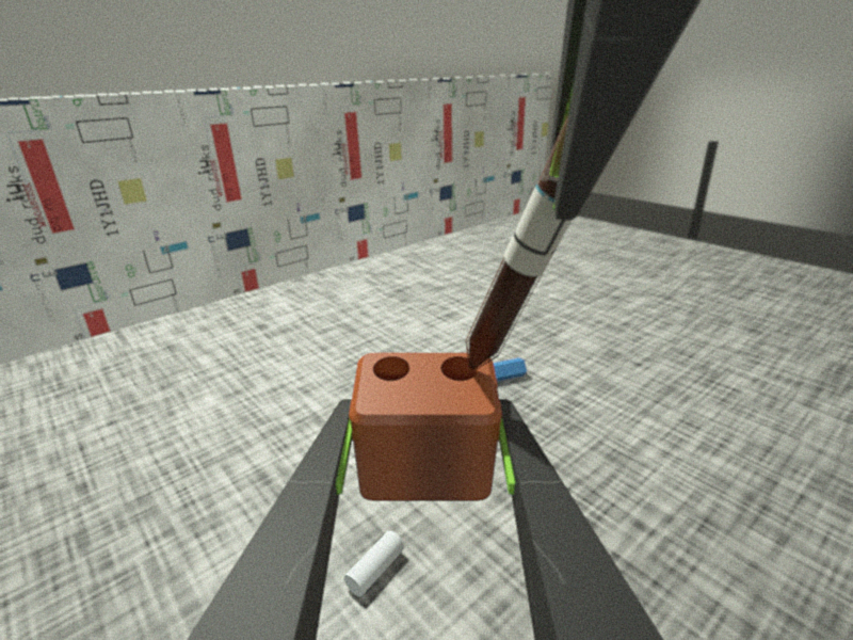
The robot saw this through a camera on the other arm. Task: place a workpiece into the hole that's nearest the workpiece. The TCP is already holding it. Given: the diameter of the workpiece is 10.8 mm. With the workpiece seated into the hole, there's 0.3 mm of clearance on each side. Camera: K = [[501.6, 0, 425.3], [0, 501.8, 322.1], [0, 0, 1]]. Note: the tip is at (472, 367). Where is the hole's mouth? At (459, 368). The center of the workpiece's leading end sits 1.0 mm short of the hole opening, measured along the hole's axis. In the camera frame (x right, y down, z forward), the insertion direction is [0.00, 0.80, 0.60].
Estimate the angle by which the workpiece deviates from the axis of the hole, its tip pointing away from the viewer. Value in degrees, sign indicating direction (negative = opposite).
3
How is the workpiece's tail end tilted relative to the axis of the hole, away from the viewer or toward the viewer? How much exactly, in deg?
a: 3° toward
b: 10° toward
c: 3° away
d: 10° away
a
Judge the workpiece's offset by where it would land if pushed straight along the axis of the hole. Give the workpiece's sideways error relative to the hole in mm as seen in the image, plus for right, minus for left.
+3.9 mm
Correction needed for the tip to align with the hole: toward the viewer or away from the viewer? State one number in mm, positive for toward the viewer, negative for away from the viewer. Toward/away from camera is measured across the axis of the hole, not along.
-0.5
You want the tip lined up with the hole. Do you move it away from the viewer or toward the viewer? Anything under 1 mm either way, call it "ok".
ok
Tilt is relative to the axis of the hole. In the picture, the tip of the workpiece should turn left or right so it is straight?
right
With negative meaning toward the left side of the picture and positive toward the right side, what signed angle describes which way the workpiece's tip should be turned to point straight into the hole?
+16°
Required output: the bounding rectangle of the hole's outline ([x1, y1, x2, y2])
[440, 356, 478, 381]
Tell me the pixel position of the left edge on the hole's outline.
(440, 367)
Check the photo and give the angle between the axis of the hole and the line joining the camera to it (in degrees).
48
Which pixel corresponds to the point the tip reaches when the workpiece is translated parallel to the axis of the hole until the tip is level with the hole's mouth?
(471, 370)
